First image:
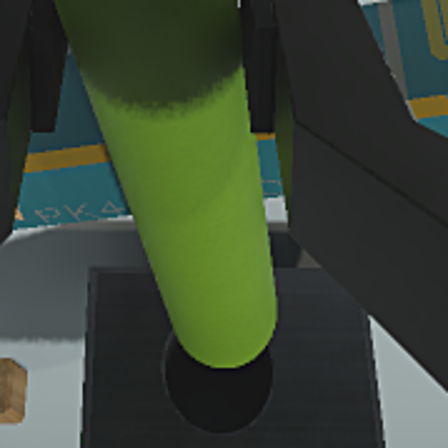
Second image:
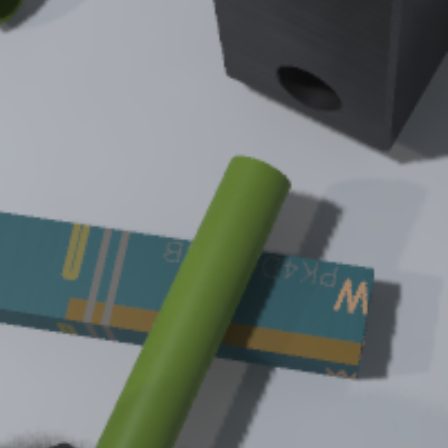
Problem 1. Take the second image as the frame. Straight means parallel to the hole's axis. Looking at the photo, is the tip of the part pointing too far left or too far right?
It's pointing too far left.
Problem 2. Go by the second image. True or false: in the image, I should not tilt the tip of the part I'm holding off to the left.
True
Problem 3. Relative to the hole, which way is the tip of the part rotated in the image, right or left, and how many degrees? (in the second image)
Left, 6 degrees
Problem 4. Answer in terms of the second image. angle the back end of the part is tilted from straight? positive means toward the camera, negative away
+2°
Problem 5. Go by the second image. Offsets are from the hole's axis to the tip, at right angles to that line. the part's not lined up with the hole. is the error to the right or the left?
to the right
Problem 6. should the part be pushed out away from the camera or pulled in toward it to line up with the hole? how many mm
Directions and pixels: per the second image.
pulled in toward the camera, 2.0 mm
